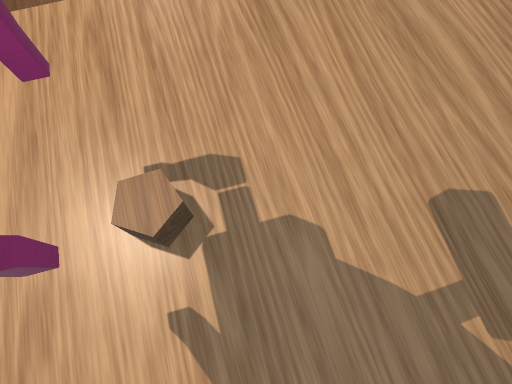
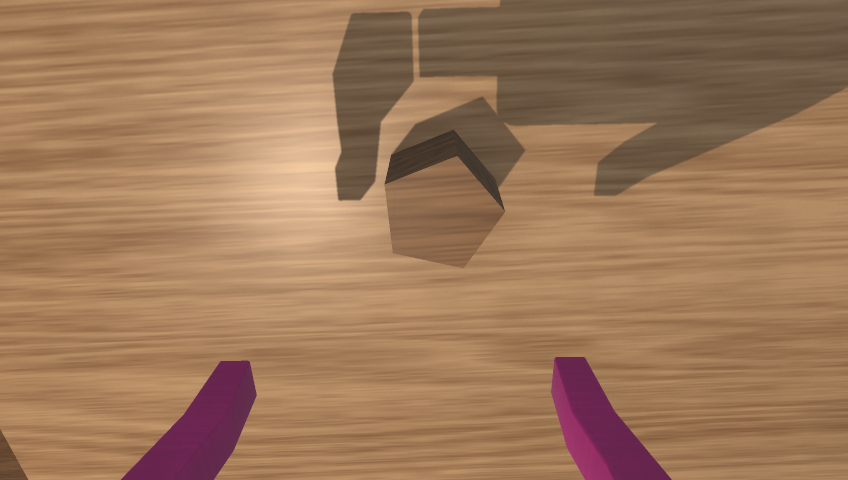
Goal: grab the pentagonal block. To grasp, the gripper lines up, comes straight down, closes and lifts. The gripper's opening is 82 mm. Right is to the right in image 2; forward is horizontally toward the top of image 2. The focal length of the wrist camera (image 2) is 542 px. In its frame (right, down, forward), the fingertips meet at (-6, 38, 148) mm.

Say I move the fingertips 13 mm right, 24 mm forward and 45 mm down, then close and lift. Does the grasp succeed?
No.
